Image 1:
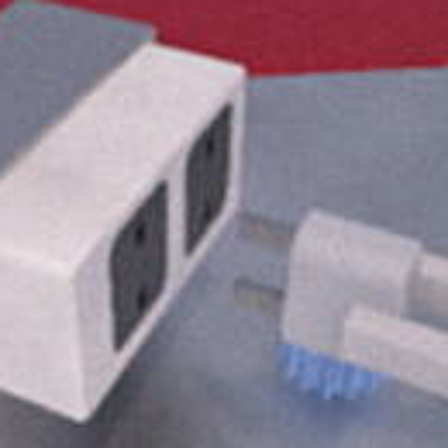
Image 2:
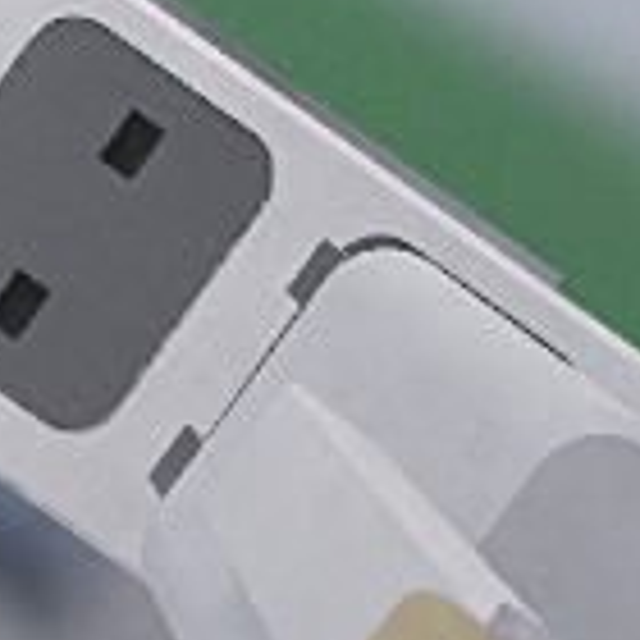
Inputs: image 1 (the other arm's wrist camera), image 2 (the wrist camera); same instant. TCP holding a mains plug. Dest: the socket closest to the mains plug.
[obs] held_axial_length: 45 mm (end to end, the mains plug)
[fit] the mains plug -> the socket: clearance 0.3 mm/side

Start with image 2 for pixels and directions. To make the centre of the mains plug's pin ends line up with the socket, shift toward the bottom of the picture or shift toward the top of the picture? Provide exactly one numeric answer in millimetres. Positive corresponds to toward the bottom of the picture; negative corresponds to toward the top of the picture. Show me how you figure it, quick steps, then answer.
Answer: Tip at (250, 366), socket at (74, 225)
Gap along the axis ≈ 21.8 mm
Pushed straight in, it lands at (175, 277)
Its miss has a component of 52.4 px toward the bottom of the picture
Scale that way ≈ 8.97 px/mm
Offset = 52.4 / 8.97 = 5.8 mm
Answer: -5.8
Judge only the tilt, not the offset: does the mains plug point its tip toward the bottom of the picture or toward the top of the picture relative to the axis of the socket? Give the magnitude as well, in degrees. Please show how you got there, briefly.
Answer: Tip at (250, 366)
10 mm back along its center line: (294, 418)
If it were straight, that would be at (294, 418)
The difference has a component of 0.0 px toward the top of the picture
At about 11.3 px/mm, that's 0.0 / 11.3 = 0.0 mm
Its rear end leans asin(0.0 / 10) = 0° that way
Answer: 0°
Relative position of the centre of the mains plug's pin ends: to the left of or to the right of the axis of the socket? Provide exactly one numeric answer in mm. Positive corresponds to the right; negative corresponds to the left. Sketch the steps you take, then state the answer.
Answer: Tip at (250, 366), socket at (74, 225)
Gap along the axis ≈ 21.8 mm
Pushed straight in, it lands at (175, 277)
Its miss has a component of 101.0 px to the right
Scale that way ≈ 8.97 px/mm
Offset = 101.0 / 8.97 = 11.3 mm
Answer: 11.3
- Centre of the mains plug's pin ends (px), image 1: (238, 257)
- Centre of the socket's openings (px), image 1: (141, 267)
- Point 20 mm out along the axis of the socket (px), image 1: (212, 290)
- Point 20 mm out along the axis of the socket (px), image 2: (127, 298)
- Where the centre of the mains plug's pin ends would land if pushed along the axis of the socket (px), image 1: (162, 233)
